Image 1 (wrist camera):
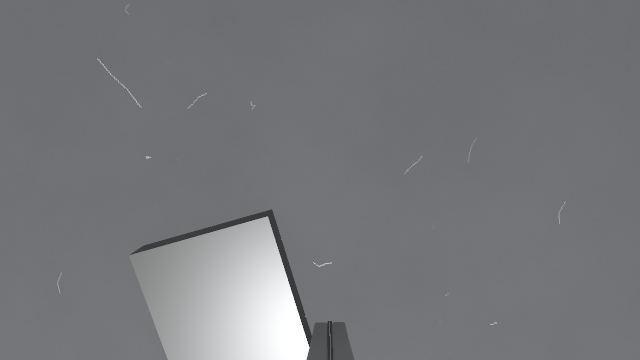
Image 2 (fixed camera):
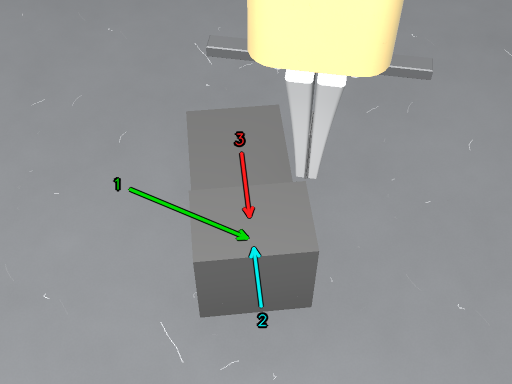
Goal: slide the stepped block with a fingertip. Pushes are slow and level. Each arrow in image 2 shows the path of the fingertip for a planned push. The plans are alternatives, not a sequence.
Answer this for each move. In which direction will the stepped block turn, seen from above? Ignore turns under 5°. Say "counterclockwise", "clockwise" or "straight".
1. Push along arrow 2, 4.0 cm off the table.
straight
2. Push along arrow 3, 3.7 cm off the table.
straight
